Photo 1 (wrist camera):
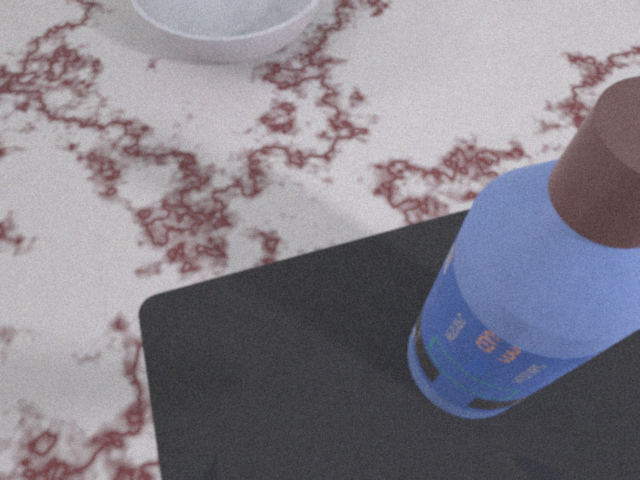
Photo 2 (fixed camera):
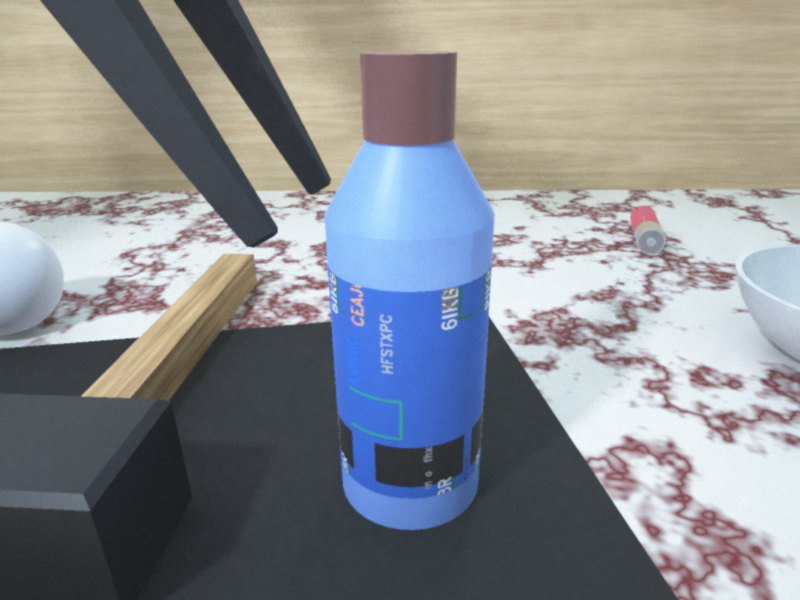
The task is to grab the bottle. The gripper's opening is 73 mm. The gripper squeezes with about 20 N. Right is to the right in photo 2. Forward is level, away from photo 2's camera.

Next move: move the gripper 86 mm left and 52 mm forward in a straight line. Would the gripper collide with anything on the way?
No
